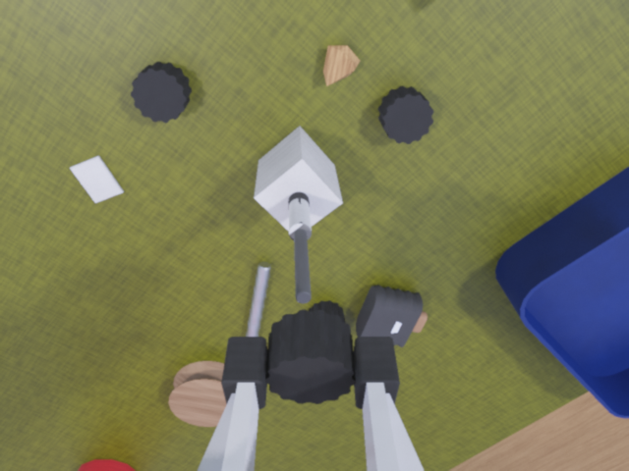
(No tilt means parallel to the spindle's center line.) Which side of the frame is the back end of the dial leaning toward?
Left
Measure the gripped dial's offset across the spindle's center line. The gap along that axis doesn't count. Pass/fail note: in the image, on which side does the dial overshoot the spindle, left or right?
Right
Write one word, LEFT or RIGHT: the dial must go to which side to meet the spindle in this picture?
LEFT
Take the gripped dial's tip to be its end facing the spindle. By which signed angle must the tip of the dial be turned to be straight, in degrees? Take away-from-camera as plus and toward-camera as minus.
+9°
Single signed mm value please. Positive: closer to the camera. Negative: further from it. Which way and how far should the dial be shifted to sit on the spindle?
-1.7
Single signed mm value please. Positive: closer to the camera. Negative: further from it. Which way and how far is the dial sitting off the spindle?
1.7
